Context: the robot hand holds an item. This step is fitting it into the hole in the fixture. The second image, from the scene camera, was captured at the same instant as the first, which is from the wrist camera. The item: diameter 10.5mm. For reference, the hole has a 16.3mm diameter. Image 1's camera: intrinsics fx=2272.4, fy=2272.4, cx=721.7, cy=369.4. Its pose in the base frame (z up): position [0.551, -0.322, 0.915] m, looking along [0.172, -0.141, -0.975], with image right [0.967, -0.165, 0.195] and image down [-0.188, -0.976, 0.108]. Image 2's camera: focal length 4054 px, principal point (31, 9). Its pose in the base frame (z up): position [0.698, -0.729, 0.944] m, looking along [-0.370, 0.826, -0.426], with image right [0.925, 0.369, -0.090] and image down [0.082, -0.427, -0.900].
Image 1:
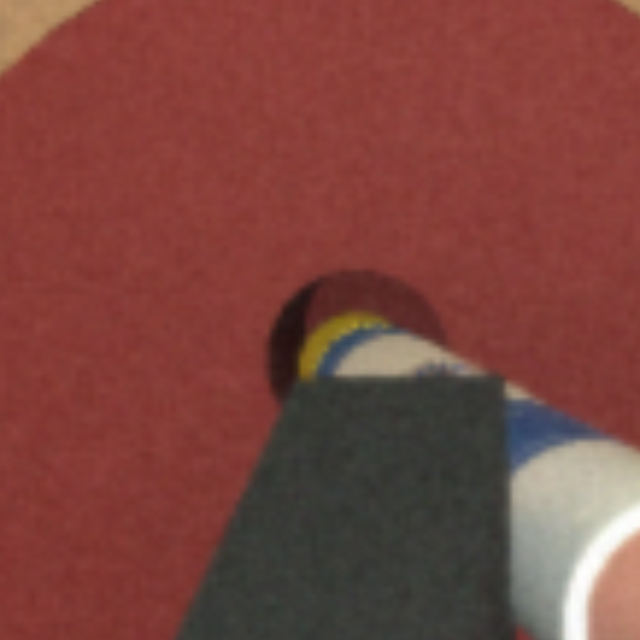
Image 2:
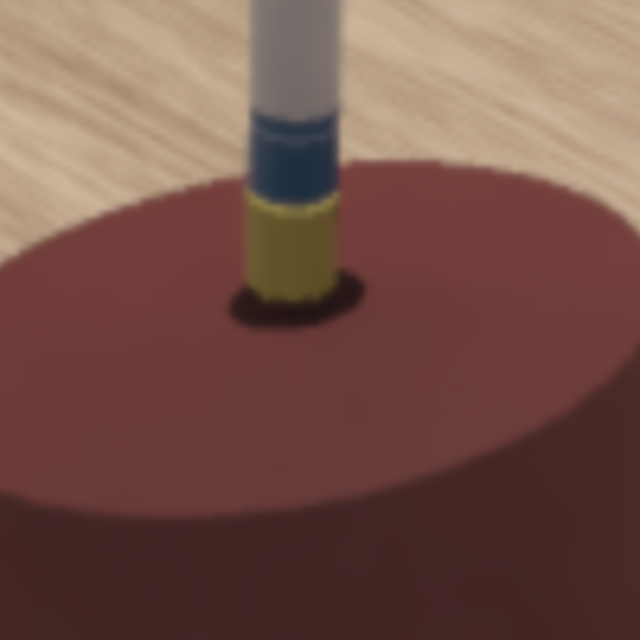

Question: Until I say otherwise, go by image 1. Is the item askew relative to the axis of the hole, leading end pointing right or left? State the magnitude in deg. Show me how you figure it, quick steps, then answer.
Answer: Leading end at (356, 372)
50 mm back along its center line: (450, 441)
If it were straight, that would be at (295, 444)
The difference has a component of 153.1 px right
At about 15.19 px/mm, that's 153.1 / 15.19 = 10.1 mm
Its tail end leans asin(10.1 / 50) = 12° that way, so its leading end points left
Final answer: Left, 12°

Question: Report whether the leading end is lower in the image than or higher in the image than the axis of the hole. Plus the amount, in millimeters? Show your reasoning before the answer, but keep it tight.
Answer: Leading end at (356, 372), hole at (358, 360)
Gap along the axis ≈ 2.3 mm
Pushed straight in, it lands at (359, 370)
Its miss has a component of 9.3 px down in the image
Scale that way ≈ 11.2 px/mm
Offset = 9.3 / 11.2 = 0.8 mm
Final answer: Lower, 0.8 mm

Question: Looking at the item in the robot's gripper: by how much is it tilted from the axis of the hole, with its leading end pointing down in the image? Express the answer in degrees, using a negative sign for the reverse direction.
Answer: 0

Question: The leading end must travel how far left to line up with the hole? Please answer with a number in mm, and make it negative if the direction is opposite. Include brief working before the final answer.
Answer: Leading end at (356, 372), hole at (358, 360)
Gap along the axis ≈ 2.3 mm
Pushed straight in, it lands at (359, 370)
Its miss has a component of 0.4 px right
Scale that way ≈ 11.36 px/mm
Offset = 0.4 / 11.36 = 0.0 mm
Final answer: 0.0
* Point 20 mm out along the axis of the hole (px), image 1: (338, 383)
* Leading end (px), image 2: (290, 283)
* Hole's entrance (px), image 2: (296, 298)
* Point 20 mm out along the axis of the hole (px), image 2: (269, 141)
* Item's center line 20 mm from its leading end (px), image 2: (294, 131)
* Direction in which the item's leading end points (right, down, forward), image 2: [0.01, 0.89, 0.46]
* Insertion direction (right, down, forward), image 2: [0.18, 0.92, 0.35]
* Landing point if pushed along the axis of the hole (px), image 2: (293, 301)
